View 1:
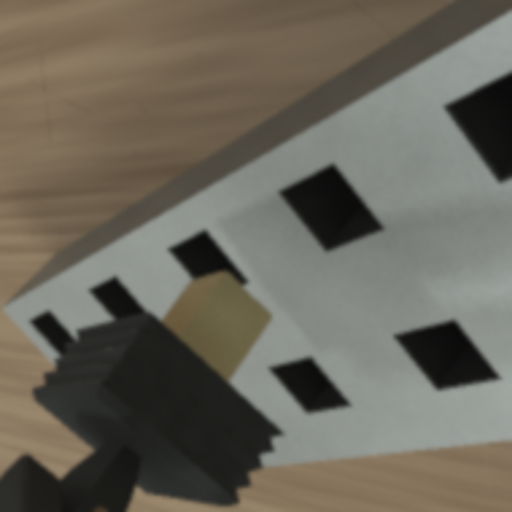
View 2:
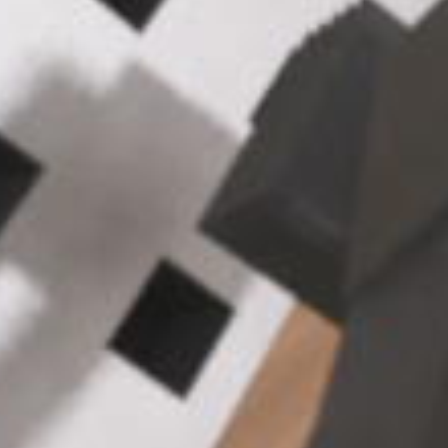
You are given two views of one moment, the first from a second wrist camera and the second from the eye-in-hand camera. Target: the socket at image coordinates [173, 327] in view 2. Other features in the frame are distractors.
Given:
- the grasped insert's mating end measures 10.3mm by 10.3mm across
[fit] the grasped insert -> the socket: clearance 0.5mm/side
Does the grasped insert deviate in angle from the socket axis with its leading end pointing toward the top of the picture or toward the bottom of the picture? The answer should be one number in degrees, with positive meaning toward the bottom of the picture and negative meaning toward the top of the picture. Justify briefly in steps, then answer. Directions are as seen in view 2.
Leading end at (281, 230)
10 mm back along its center line: (324, 208)
If it were straight, that would be at (328, 226)
The difference has a component of 18.3 px toward the top of the picture
At about 9.48 px/mm, that's 18.3 / 9.48 = 1.9 mm
Its rear end leans asin(1.9 / 10) = 11° that way, so its leading end points toward the bottom of the picture
So: 11

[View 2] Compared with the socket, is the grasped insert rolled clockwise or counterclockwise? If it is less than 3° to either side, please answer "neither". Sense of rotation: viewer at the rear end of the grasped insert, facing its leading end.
neither

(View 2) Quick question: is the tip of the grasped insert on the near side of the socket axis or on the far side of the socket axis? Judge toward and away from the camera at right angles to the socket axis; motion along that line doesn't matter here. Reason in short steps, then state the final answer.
View 2: leading end at (281, 230), socket at (173, 327)
View 1: leading end at (231, 297), socket at (329, 209)
Let g be the gap along the axis, d the offset away from view 2's camera, and s the offset downward in view 2
s ≈ -10.3 mm
In view 2 it looks 11.0 mm out along the axis: 0.44 g + 0.9 d + 0.06 s = 11.0
In view 1 it looks 18.4 mm out along the axis: 0.74 g + 0.17 d - 0.65 s = 18.4
Solving: g = 14.5 mm, d = 5.8 mm
So: Far side

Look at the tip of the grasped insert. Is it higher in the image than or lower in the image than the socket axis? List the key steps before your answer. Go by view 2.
Leading end at (281, 230), socket at (173, 327)
Gap along the axis ≈ 14.5 mm
Pushed straight in, it lands at (220, 236)
Its miss has a component of 90.0 px toward the top of the picture
Scale that way ≈ 8.76 px/mm
Offset = 90.0 / 8.76 = 10.3 mm
So: Higher
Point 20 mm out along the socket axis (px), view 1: (256, 298)
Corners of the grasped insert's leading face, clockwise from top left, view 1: (193, 280), (226, 270), (272, 314), (236, 321)
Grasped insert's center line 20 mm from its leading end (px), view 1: (158, 400)
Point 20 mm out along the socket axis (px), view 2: (258, 328)
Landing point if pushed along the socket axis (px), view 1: (281, 238)
